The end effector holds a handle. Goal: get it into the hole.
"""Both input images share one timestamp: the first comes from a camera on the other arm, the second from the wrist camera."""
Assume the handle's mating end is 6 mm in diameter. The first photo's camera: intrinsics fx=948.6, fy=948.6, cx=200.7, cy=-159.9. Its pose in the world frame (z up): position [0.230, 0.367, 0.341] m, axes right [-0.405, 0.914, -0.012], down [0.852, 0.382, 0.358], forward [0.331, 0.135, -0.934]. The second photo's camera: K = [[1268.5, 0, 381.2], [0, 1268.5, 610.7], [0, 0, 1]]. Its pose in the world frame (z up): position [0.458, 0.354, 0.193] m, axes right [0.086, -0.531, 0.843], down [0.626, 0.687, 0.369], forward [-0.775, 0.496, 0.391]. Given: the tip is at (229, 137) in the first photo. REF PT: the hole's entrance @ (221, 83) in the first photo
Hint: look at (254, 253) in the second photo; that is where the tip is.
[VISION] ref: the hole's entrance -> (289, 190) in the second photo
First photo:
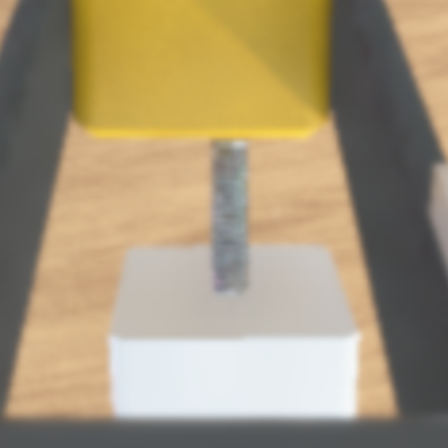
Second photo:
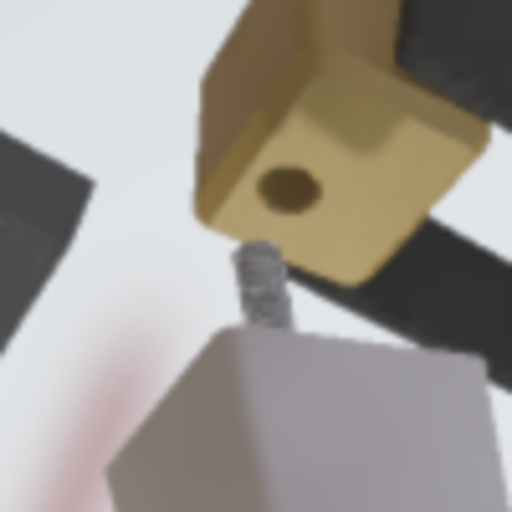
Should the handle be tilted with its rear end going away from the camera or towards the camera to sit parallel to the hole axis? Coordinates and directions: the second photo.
towards

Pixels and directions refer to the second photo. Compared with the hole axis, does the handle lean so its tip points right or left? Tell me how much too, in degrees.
left, 12°

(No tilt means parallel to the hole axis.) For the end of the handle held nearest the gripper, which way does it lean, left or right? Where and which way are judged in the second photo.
right

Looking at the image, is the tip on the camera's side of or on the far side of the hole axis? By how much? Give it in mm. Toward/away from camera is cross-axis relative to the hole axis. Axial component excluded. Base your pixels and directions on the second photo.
camera's side, 0.5 mm

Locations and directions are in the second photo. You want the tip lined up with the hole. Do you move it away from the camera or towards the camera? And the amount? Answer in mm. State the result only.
away, 0.5 mm
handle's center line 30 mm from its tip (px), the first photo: (230, 340)
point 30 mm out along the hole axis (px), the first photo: (220, 268)
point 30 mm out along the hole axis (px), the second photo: (284, 394)
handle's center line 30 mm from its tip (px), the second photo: (304, 481)
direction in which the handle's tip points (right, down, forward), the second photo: [-0.21, -0.93, 0.30]
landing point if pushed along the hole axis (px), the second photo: (257, 186)
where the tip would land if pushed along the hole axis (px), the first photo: (229, 72)
